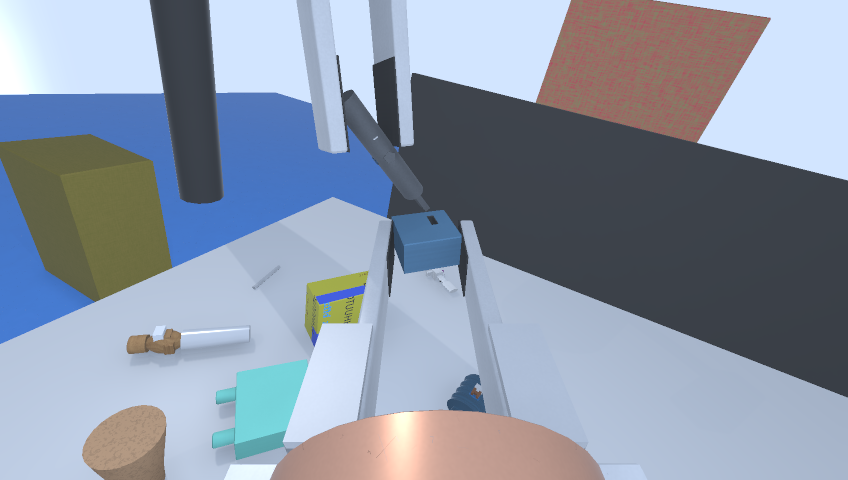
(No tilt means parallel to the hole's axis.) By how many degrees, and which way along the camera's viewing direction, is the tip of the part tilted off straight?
12° away from the camera

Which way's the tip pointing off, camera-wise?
Away from the camera.

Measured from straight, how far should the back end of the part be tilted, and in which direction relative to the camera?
12°, away from the camera

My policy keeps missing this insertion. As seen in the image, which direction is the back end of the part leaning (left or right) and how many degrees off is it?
Left, 31 degrees

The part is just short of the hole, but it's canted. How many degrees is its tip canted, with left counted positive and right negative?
-31°

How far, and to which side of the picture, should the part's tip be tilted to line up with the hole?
31° to the left

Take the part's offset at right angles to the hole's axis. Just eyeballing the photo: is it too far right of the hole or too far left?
It's too far left.

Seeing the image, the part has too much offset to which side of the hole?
The left
